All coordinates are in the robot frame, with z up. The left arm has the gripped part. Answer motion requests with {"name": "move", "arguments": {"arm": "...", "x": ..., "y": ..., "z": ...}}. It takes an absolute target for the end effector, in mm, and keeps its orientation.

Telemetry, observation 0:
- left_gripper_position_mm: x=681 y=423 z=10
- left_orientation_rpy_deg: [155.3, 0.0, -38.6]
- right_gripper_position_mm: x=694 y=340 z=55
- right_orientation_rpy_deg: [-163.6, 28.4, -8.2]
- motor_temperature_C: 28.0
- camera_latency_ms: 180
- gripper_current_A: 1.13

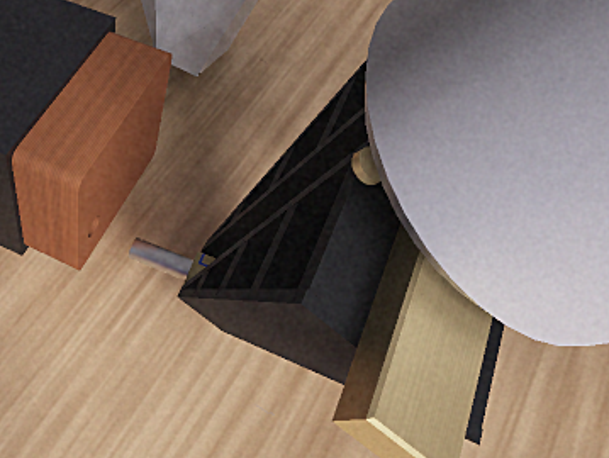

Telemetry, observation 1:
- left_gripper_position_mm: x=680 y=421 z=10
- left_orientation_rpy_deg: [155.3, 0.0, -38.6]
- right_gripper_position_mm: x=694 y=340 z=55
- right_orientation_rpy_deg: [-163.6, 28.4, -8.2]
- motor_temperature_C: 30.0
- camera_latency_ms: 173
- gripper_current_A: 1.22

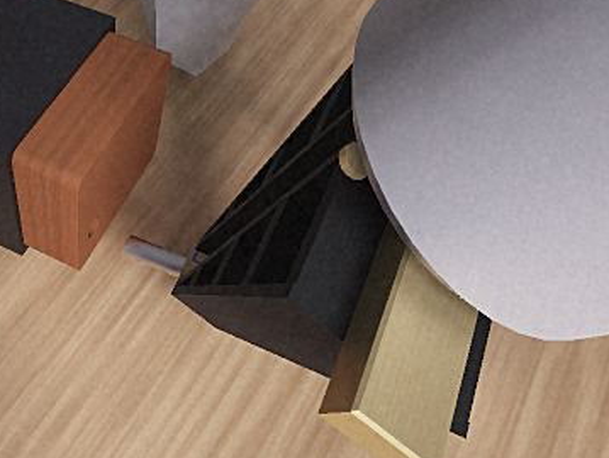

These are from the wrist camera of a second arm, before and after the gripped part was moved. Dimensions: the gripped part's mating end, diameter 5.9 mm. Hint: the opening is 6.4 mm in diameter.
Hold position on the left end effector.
{"name": "move", "arguments": {"arm": "left", "x": 680, "y": 421, "z": 10}}
